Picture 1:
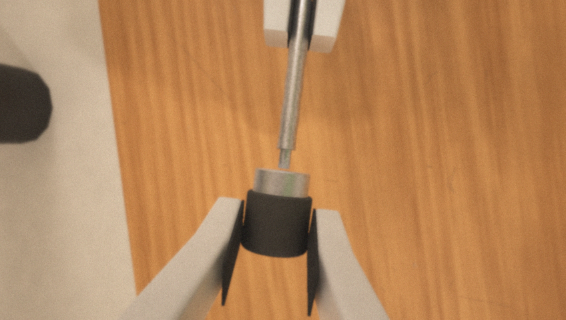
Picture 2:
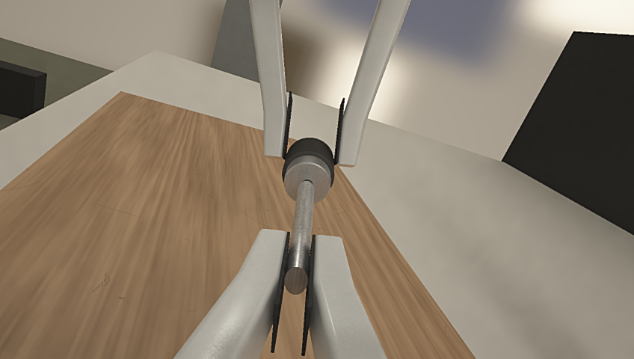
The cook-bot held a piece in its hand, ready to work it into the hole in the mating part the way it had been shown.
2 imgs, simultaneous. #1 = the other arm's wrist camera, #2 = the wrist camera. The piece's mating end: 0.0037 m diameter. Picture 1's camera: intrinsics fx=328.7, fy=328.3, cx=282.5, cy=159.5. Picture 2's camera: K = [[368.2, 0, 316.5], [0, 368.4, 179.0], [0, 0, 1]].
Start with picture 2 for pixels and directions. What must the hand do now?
It's lined up and straight, so slide it straight in.
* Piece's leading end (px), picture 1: [283, 168]
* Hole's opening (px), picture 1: [282, 170]
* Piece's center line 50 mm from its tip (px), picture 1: [303, 8]
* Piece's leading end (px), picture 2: [306, 185]
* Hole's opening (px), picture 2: [307, 184]
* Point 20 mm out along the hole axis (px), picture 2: [304, 211]
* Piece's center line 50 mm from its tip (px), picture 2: [296, 276]
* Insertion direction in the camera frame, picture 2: [0.02, -0.42, 0.91]
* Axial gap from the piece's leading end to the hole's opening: 1 mm
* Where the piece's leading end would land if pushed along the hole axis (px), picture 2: [306, 184]
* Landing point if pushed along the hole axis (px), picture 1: [283, 170]
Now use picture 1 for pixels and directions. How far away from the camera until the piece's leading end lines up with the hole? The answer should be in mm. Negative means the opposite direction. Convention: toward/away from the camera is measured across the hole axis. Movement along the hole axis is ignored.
0
